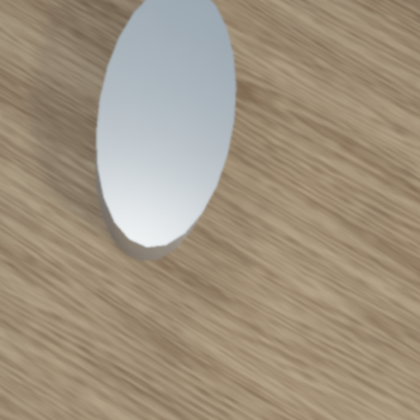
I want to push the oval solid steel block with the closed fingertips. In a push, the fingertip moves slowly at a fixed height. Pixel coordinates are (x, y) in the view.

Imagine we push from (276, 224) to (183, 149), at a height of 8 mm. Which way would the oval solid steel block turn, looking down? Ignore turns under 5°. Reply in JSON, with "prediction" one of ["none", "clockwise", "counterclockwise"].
{"prediction": "none"}
